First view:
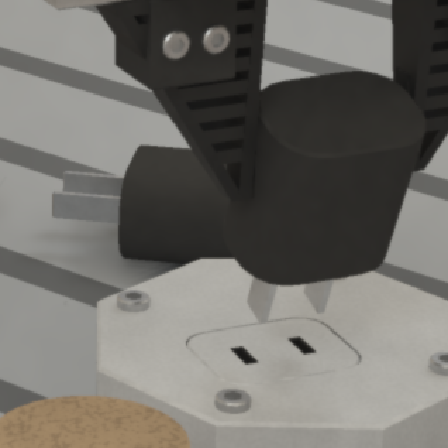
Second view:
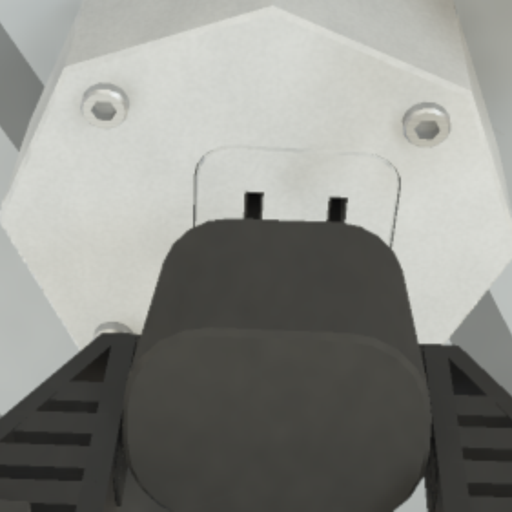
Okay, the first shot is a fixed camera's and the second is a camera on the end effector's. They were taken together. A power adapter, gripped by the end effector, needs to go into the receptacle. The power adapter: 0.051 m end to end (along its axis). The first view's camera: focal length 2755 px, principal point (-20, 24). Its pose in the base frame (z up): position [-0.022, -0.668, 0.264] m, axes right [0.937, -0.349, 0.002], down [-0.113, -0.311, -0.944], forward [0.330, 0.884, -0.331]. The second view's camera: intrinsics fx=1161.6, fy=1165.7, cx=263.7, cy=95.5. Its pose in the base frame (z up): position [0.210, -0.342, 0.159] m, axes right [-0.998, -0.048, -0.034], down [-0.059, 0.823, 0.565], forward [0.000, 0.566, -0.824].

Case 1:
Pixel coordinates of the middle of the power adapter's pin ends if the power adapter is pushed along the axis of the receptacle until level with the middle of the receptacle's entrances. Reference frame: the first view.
(283, 351)
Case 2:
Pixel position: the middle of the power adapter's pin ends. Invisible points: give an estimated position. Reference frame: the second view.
(283, 248)
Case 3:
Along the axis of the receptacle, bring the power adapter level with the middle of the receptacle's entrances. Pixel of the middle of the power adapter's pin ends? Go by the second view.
(285, 207)
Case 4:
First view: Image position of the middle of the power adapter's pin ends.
(284, 308)
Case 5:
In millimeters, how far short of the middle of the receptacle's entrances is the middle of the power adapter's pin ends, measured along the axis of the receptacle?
9.3 mm
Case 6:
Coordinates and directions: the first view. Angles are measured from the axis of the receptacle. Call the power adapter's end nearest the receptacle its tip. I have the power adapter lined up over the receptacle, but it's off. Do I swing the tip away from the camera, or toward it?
Toward the camera.
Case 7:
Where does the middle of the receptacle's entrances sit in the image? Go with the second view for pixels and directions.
(294, 214)
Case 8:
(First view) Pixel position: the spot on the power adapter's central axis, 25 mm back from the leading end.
(312, 214)
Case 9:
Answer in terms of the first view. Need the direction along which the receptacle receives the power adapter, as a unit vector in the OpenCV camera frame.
[0.00, 0.94, 0.33]
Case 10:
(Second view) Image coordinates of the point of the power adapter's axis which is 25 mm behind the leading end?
(280, 323)
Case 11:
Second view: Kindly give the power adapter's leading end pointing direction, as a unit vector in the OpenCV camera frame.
[0.03, -0.24, 0.97]
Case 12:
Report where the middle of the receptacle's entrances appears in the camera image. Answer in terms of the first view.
(273, 350)
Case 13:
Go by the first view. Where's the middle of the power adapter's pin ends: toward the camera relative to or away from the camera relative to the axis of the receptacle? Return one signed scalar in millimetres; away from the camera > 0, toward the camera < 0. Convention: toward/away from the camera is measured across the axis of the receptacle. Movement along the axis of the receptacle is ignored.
-0.4
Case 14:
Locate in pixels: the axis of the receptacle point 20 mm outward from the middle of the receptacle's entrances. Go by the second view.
(293, 308)
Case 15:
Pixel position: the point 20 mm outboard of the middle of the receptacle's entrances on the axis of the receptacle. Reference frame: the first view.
(277, 257)
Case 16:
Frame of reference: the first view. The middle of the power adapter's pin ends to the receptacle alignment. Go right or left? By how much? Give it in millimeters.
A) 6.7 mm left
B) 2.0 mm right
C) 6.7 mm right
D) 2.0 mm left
D
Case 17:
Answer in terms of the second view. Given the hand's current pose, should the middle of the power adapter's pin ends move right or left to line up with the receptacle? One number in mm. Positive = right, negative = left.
1.5
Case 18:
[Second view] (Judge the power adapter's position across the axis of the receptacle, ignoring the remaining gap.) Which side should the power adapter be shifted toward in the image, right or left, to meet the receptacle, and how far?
Right, 1.5 mm
